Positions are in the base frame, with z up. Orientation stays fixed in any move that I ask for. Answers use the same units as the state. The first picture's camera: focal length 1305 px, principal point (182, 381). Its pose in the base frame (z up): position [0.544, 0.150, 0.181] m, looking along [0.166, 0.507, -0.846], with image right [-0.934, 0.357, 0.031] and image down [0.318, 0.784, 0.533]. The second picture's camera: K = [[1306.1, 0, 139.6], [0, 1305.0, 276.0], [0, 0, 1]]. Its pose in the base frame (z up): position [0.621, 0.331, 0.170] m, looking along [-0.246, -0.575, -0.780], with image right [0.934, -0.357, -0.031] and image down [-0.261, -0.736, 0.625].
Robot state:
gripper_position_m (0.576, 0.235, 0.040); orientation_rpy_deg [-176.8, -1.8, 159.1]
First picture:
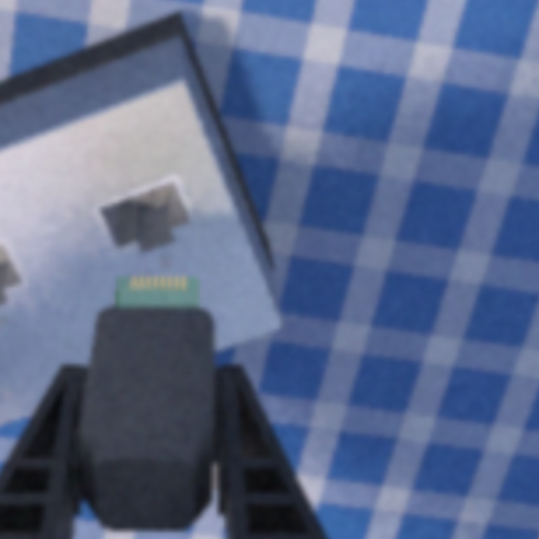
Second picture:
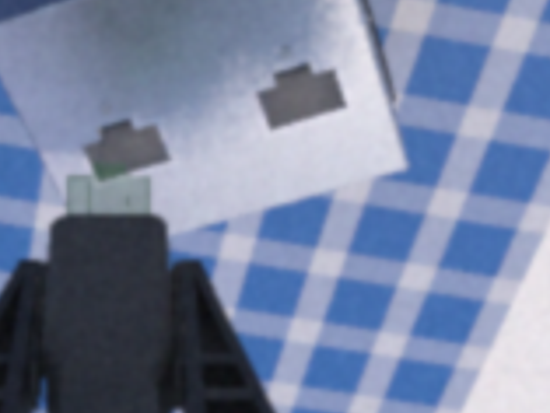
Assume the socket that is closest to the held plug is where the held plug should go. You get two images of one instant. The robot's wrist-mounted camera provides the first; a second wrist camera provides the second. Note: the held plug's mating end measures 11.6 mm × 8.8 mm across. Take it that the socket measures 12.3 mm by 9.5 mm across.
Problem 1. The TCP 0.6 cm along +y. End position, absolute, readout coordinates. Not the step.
(0.576, 0.241, 0.040)
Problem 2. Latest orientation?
[-176.8, -1.8, 159.1]
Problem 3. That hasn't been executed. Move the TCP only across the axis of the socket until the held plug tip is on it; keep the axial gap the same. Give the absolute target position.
(0.576, 0.230, 0.040)
